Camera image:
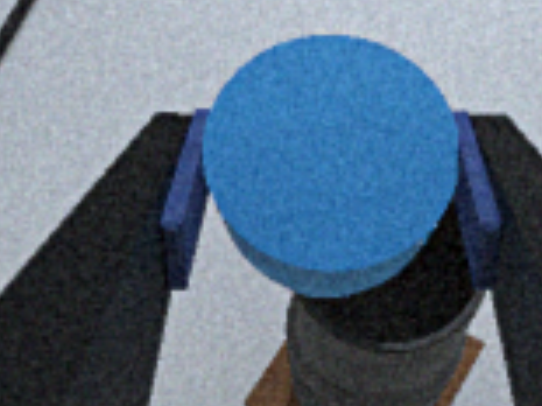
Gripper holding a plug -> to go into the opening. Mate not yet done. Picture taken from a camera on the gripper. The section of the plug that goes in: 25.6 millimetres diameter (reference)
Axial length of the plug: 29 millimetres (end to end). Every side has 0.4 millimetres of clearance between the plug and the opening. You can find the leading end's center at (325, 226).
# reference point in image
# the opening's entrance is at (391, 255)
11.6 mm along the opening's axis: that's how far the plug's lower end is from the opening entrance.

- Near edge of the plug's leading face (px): (316, 297)
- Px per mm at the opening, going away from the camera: 6.4
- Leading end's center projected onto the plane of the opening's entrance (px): (325, 255)
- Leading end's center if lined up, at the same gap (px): (396, 227)
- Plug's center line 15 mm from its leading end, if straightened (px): (326, 182)
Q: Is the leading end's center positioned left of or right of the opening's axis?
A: Left
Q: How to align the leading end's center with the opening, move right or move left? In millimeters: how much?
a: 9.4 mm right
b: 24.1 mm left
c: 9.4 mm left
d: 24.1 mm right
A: a
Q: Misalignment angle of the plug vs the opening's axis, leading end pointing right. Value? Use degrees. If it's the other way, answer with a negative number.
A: -1
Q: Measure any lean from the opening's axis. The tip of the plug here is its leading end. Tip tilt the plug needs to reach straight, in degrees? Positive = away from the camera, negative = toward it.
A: -4°
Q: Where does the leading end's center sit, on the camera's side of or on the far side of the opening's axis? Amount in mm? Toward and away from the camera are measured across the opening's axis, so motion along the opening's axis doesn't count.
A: 1.0 mm to the camera's side
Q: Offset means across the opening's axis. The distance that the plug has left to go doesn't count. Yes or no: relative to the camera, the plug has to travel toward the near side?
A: No
